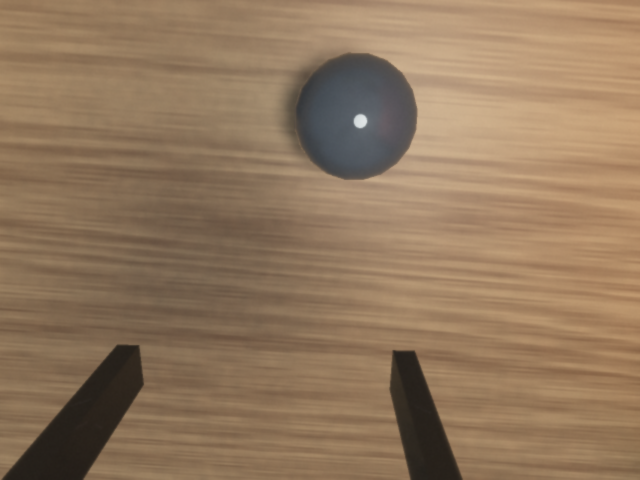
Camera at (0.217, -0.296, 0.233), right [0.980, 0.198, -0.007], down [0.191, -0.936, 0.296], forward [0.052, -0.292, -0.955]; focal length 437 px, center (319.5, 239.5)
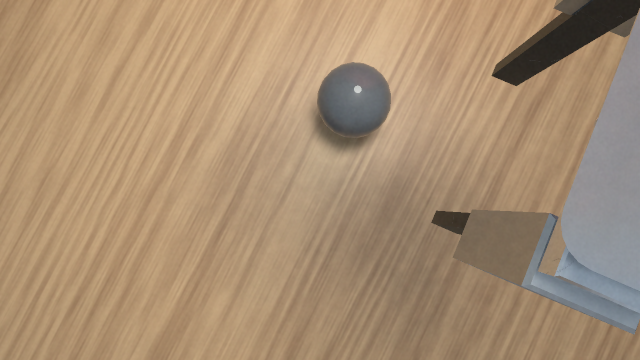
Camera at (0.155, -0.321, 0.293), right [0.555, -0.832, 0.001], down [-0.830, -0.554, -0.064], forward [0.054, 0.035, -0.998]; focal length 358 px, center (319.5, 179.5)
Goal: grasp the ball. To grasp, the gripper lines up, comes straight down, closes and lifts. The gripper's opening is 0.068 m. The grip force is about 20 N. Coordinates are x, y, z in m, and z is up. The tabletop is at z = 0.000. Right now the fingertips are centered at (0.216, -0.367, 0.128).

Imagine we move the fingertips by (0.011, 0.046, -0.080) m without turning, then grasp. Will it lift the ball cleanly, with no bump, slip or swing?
No

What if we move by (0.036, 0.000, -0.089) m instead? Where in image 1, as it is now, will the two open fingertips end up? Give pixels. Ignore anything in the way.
(293, 269) and (436, 272)

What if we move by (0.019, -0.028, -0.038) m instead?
(225, 378) and (405, 382)
